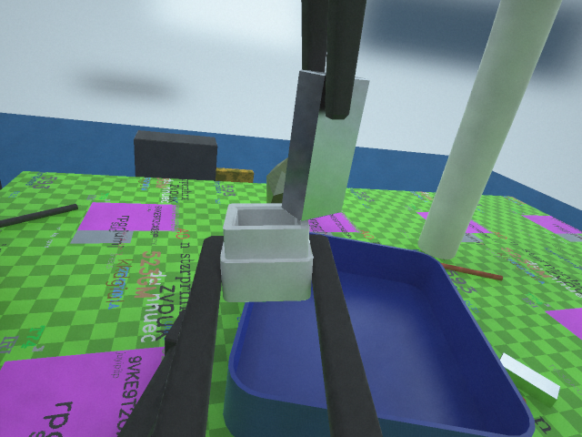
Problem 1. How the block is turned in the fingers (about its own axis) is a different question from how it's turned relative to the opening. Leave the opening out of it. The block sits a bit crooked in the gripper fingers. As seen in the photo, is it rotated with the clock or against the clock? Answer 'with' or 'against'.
against
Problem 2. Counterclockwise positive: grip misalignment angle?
+23°
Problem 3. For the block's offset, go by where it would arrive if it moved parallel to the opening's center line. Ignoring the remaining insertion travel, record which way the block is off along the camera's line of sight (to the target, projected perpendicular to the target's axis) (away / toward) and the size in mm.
Away, 1.8 mm
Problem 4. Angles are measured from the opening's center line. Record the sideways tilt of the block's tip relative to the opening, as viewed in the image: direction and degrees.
Left, 6°
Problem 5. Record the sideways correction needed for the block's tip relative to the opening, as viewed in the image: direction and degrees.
Right, 6°
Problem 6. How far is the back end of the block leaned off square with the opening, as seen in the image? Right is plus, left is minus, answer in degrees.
6°
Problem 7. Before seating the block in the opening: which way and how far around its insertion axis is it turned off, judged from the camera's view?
counterclockwise 33°
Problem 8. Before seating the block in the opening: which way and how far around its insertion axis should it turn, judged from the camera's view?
clockwise 33°
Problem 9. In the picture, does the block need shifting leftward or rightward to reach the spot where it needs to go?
It needs shifting leftward.
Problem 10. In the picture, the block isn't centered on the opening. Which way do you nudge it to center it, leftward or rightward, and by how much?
Leftward, 13.4 mm
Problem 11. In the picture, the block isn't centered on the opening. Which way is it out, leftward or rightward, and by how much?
Rightward, 13.4 mm
